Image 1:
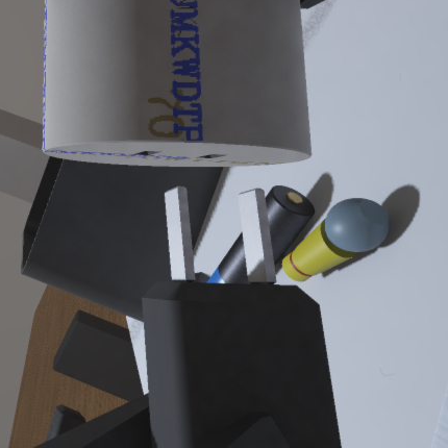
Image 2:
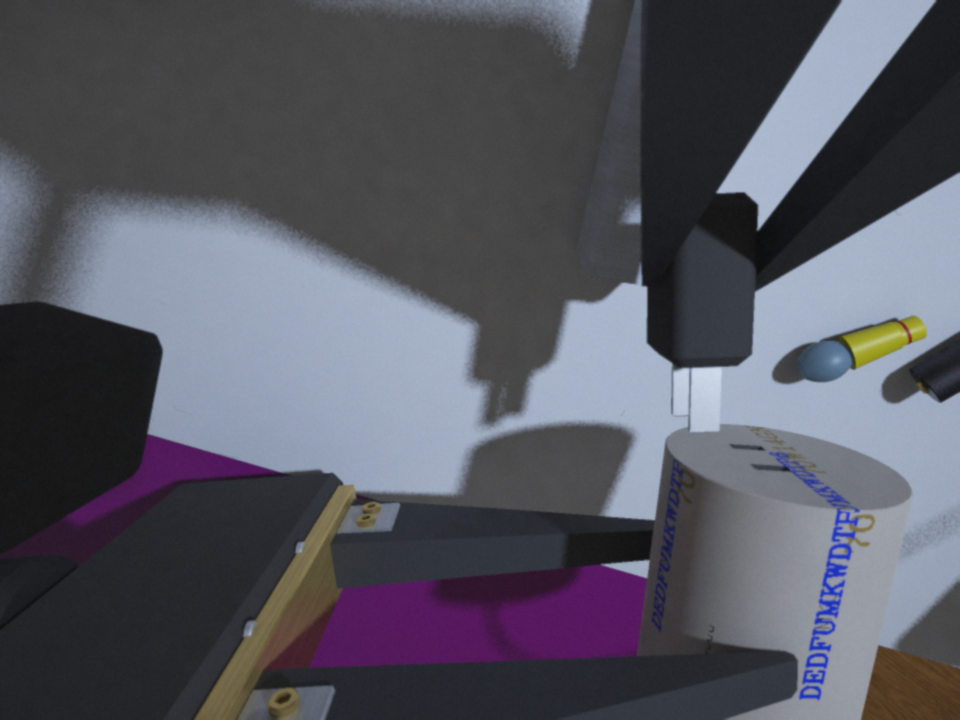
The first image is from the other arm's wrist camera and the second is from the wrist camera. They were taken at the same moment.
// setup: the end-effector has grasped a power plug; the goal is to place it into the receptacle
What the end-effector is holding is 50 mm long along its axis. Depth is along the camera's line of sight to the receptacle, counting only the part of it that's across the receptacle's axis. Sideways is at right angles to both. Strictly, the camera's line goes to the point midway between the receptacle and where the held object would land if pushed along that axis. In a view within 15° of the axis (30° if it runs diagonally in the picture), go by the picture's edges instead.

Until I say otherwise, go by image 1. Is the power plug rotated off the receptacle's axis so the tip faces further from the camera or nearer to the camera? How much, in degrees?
5° further
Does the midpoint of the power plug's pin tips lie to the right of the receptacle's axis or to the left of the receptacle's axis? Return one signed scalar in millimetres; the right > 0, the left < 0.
+5.4
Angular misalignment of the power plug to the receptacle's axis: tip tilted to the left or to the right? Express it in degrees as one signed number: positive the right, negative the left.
-3
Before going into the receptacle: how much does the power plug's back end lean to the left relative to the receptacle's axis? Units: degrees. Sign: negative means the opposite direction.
-3
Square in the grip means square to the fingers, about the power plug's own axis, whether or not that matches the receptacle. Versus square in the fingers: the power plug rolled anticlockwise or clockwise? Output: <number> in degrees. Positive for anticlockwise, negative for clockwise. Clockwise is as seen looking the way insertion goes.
0
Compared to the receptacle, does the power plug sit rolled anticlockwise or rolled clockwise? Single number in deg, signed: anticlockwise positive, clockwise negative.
0
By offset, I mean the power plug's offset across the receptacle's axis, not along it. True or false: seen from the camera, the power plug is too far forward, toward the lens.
True
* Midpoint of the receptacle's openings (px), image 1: (179, 154)
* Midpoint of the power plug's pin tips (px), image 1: (212, 189)
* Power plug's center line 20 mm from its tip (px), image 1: (226, 316)
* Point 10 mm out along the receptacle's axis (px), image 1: (181, 206)
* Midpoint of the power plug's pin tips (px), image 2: (693, 423)
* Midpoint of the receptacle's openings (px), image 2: (758, 457)
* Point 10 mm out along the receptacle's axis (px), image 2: (765, 416)
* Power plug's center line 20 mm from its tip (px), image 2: (695, 337)
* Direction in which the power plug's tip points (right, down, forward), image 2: [0.05, 0.98, 0.19]
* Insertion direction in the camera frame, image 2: [-0.06, 0.97, 0.22]
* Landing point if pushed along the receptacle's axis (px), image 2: (689, 453)
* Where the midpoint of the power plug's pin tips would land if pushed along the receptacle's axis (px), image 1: (210, 146)
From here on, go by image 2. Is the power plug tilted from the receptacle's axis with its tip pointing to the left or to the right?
Right
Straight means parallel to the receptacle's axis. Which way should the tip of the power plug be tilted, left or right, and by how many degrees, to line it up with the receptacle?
Left, 6 degrees
